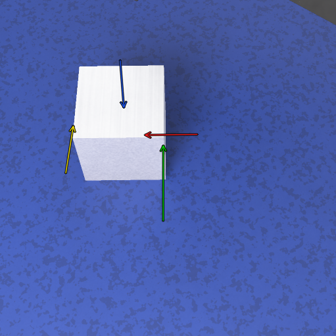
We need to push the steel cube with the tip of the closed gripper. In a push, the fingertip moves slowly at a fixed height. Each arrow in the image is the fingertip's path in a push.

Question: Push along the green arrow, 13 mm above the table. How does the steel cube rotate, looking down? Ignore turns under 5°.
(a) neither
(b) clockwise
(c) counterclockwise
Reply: c
